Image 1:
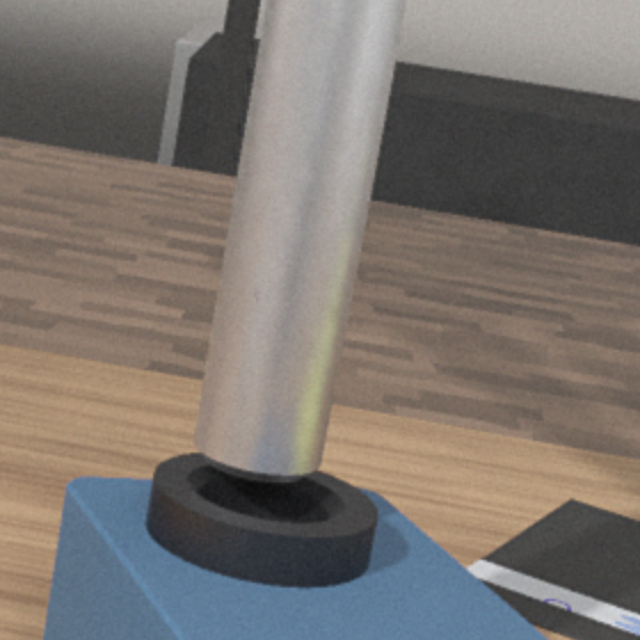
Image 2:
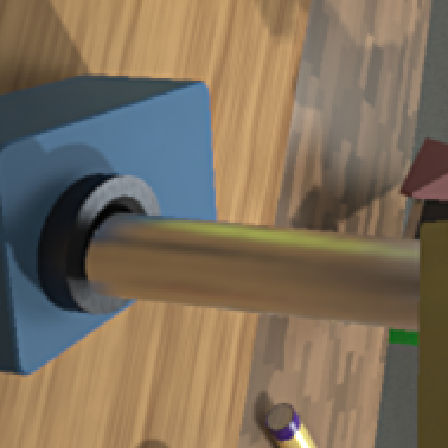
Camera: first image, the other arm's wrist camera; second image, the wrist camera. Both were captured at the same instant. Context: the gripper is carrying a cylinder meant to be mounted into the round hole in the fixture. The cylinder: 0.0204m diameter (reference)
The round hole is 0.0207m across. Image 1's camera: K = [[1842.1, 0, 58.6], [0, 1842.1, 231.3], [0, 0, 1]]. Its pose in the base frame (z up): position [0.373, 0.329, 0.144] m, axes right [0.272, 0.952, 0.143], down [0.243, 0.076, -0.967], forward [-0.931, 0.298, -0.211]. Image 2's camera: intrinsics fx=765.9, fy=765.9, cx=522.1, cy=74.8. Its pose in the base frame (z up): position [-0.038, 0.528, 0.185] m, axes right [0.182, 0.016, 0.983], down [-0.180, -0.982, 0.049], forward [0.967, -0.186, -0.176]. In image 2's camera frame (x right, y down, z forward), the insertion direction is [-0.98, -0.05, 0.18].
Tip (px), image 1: (254, 463)
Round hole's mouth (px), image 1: (265, 492)
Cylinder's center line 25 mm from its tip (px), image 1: (281, 311)
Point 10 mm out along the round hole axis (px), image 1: (276, 430)
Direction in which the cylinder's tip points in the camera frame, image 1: [-0.14, 0.97, 0.21]
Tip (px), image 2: (109, 253)
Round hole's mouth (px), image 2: (117, 243)
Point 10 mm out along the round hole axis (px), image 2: (152, 247)
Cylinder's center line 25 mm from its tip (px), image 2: (200, 262)
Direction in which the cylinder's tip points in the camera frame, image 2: [-0.98, -0.05, 0.18]
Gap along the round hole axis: 2.4 mm
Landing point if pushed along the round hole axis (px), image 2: (100, 252)
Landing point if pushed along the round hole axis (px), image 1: (252, 477)
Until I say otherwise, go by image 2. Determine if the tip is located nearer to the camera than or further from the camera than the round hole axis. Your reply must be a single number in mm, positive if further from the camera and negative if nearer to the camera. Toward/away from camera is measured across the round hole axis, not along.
-5.6
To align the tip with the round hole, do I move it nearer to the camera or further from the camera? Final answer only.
Further
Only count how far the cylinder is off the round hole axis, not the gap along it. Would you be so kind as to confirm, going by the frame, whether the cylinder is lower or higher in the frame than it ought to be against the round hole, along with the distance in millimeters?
Lower, 2.5 mm
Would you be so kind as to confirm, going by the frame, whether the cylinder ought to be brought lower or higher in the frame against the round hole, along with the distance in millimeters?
Higher, 2.5 mm
